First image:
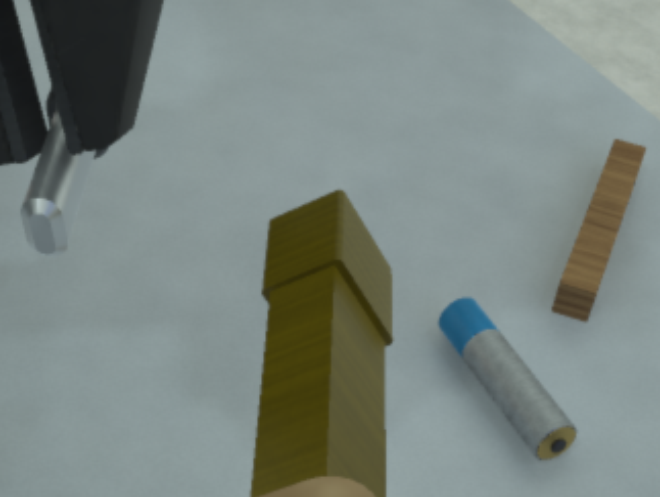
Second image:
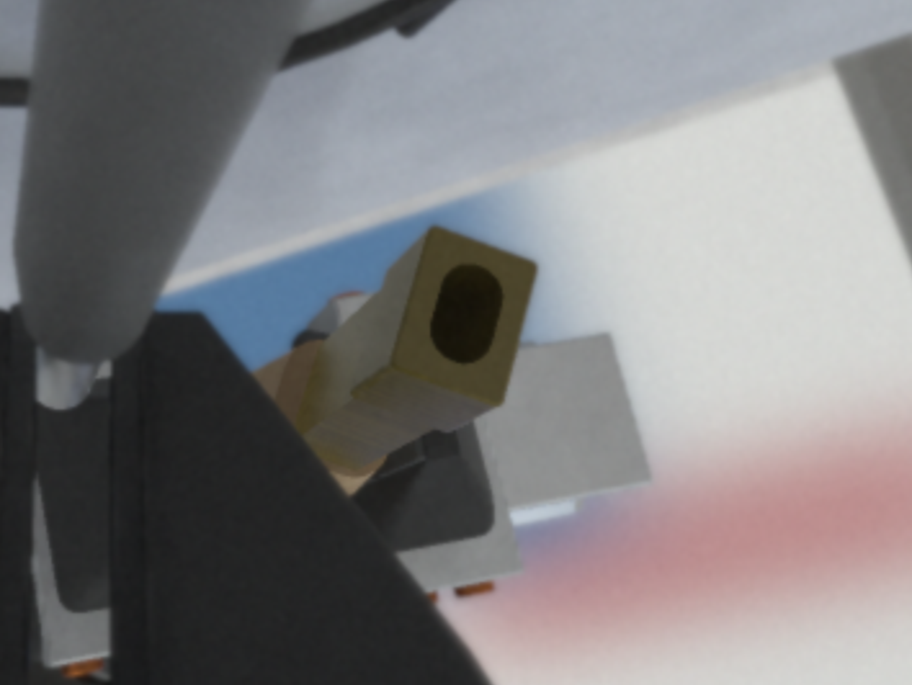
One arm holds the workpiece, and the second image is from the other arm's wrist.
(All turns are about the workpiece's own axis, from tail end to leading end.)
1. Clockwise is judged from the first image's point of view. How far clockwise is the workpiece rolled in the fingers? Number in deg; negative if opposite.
-30
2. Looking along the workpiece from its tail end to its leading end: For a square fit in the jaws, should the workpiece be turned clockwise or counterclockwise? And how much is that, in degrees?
30 deg clockwise
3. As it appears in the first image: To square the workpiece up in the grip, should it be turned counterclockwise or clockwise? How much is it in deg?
30 deg clockwise
